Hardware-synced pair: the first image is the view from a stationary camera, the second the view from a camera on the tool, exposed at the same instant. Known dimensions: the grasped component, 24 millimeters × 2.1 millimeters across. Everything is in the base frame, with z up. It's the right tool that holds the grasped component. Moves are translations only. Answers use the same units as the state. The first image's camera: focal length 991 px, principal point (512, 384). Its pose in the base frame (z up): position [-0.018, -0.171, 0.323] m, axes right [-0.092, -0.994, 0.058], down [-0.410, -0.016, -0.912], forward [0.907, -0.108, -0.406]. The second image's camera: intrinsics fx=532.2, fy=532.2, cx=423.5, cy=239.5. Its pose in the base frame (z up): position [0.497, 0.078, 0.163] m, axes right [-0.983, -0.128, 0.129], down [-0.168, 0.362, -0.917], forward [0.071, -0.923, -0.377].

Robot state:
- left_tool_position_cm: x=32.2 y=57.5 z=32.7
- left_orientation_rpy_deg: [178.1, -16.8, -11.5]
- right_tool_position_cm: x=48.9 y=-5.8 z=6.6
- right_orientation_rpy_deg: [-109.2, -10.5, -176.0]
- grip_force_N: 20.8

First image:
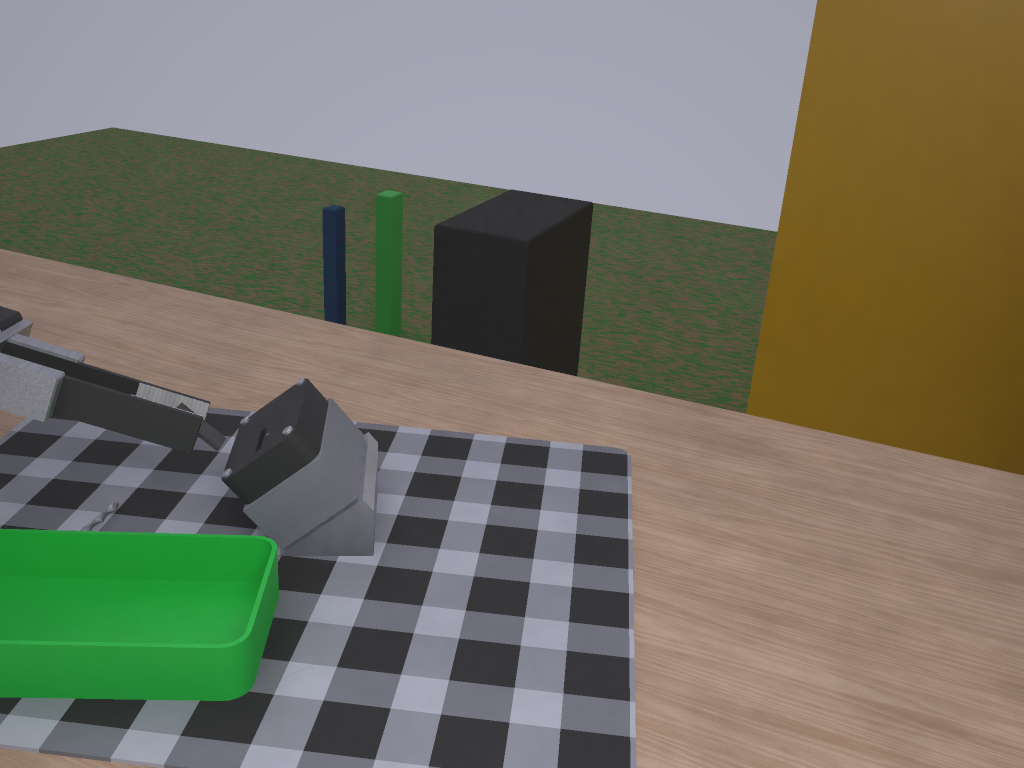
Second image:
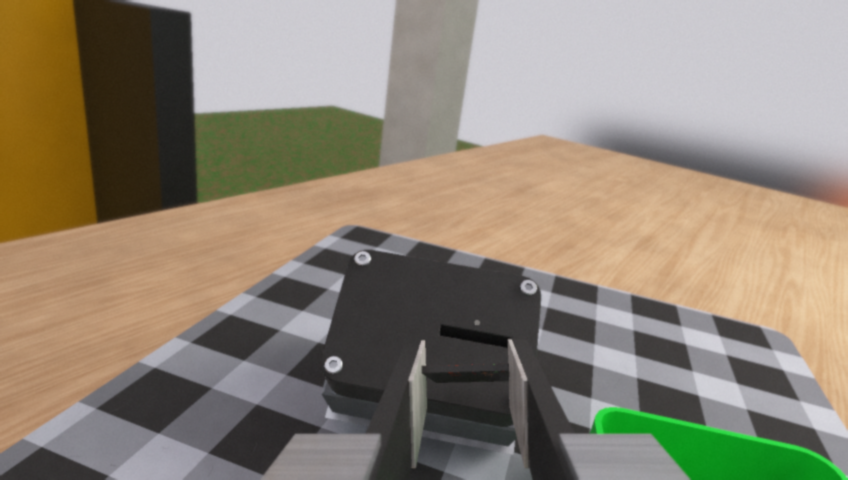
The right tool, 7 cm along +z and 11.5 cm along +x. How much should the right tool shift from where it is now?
x=11.5 y=0.0 z=7.0
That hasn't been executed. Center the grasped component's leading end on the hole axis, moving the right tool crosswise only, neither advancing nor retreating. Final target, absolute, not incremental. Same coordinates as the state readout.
x=48.9 y=-7.3 z=7.8
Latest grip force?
20.8 N
